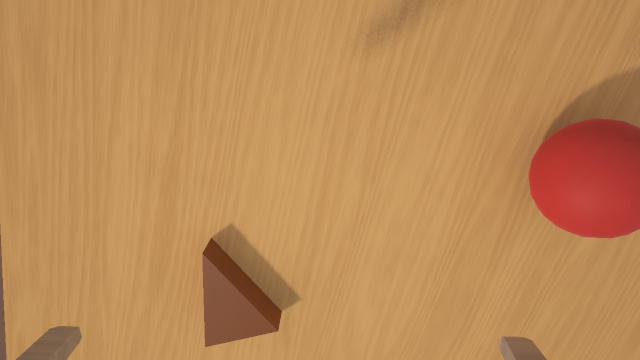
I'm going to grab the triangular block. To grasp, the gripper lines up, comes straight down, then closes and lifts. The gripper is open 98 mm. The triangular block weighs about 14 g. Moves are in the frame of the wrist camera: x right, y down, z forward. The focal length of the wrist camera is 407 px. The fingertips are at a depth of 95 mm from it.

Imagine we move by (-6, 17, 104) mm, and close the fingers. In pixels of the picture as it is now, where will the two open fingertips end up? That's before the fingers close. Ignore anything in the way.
(192, 286) and (392, 290)

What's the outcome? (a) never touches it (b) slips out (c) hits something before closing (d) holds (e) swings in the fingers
d
